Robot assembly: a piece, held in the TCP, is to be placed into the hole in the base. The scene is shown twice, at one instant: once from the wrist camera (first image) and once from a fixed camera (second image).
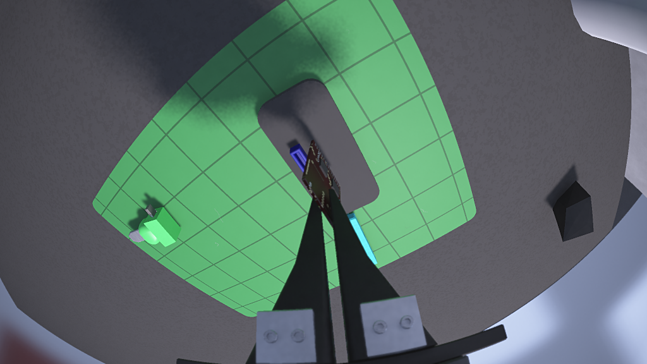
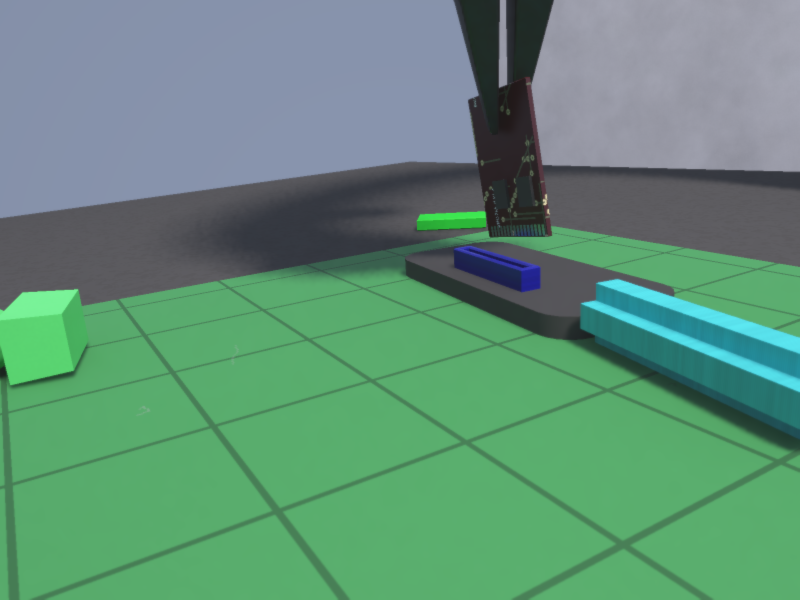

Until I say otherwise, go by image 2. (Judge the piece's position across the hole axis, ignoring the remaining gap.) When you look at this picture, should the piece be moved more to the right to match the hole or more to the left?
left
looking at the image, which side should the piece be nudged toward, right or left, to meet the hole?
left
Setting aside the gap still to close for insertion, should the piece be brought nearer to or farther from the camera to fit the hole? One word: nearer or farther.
nearer
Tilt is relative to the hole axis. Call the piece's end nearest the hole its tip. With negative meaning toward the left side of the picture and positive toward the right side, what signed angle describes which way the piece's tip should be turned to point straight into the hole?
-7°
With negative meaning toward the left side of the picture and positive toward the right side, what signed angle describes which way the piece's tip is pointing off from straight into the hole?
+7°
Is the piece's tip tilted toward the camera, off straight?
Yes.
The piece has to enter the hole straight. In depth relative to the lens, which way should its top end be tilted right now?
Toward the lens
